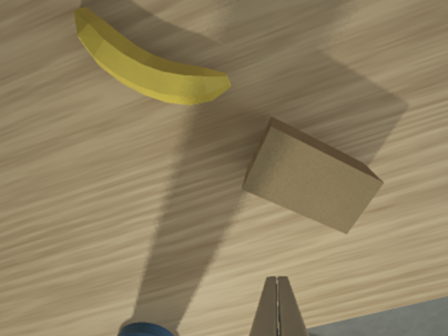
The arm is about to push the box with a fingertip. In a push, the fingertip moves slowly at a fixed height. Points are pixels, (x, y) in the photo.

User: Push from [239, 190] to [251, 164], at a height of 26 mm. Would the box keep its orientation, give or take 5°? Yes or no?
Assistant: No

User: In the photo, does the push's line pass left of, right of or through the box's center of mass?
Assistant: Left of it
